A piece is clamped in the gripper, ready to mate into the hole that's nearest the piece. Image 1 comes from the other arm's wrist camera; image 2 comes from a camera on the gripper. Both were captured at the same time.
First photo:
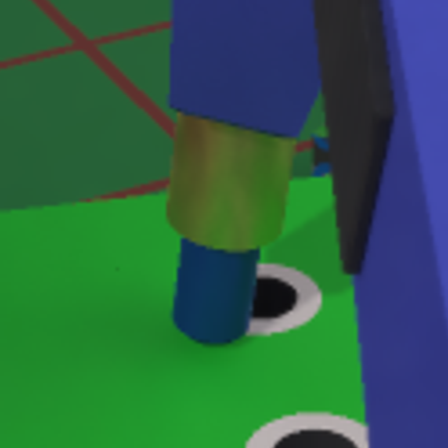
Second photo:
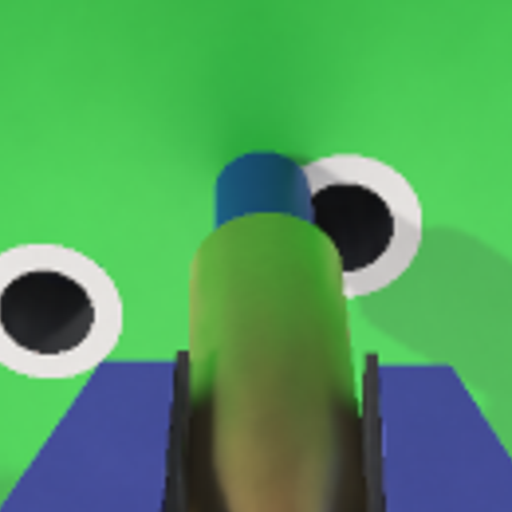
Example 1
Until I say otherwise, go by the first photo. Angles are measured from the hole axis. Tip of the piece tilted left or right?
Left
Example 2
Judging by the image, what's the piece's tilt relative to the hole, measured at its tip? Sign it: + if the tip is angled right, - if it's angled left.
-8°
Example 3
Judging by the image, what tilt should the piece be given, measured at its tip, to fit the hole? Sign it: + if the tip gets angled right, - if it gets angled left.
8°
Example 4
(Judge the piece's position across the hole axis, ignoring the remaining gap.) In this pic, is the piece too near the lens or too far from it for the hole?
Too near
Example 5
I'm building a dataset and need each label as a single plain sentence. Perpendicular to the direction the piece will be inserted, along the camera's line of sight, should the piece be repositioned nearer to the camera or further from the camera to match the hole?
It should be repositioned further from the camera.
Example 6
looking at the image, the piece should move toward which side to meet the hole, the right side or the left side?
the right side
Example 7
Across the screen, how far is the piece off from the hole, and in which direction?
5.3 mm to the left
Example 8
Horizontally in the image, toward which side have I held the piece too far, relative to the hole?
The left.
